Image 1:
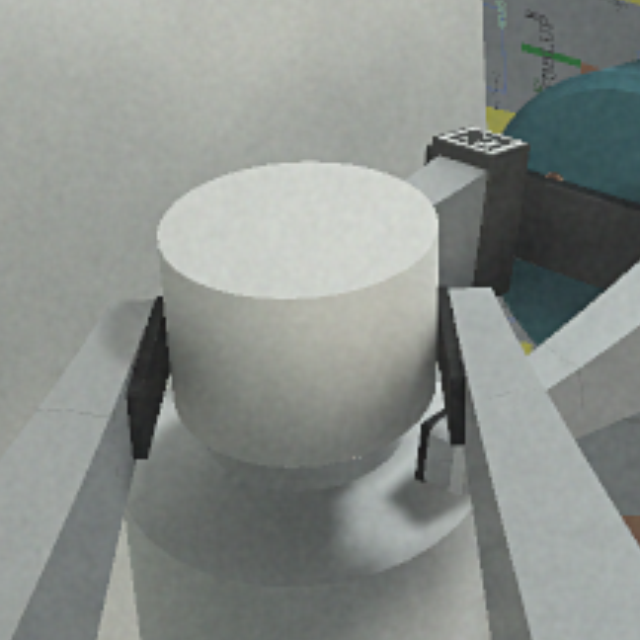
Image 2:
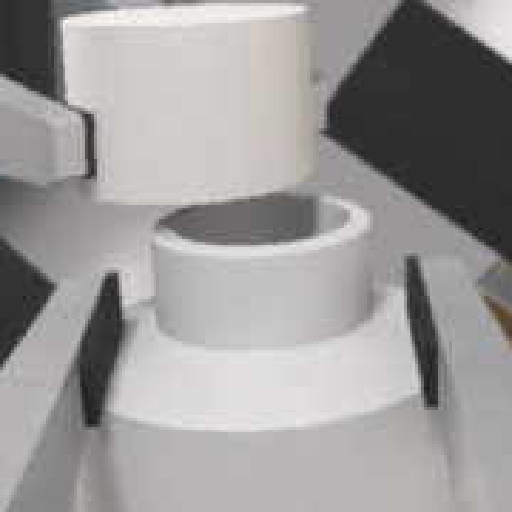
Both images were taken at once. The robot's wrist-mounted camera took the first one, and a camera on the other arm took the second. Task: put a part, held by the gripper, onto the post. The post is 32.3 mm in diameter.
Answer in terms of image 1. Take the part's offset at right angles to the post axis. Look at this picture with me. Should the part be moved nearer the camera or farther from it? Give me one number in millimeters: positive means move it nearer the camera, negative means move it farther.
-14.7 mm
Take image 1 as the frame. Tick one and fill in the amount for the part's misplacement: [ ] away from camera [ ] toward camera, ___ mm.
Toward camera, 14.7 mm
